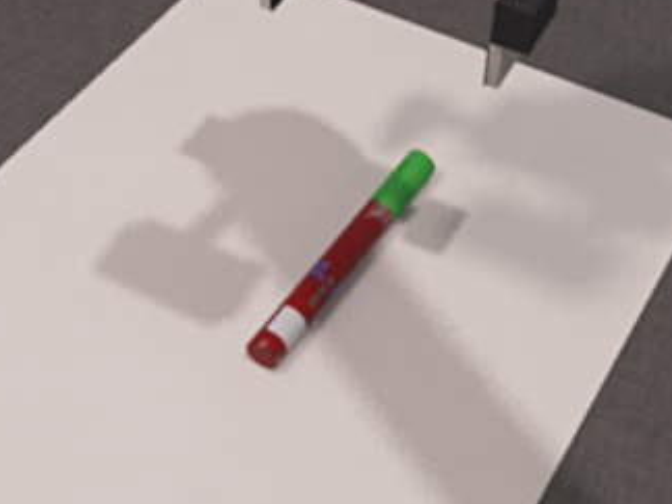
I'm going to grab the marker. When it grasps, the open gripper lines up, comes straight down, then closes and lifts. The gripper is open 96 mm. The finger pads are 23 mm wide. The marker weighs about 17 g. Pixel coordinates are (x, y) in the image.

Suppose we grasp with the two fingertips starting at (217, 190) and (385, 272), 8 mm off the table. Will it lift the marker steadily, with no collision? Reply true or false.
true
